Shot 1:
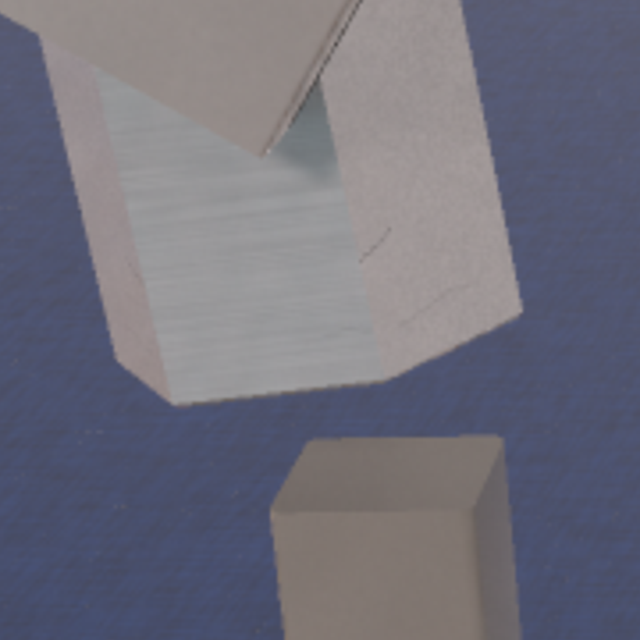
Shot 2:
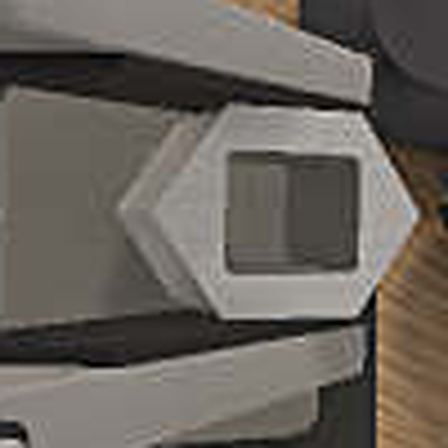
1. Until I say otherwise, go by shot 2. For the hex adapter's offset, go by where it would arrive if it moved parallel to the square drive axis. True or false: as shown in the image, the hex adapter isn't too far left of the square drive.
True
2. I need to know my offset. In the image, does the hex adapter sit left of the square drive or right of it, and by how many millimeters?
Right of it, 4 mm
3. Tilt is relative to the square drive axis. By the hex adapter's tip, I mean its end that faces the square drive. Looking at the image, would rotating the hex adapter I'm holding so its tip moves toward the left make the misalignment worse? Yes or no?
Yes
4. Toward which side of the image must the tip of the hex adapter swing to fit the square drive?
Right
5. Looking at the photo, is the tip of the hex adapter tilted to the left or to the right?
To the left.
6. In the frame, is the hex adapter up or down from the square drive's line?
It's down from the line in the frame.
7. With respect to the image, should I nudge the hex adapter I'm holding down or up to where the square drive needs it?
up
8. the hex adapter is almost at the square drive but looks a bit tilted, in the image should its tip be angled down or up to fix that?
its tip should be angled down.
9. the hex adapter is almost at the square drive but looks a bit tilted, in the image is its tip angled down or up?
its tip is angled up.
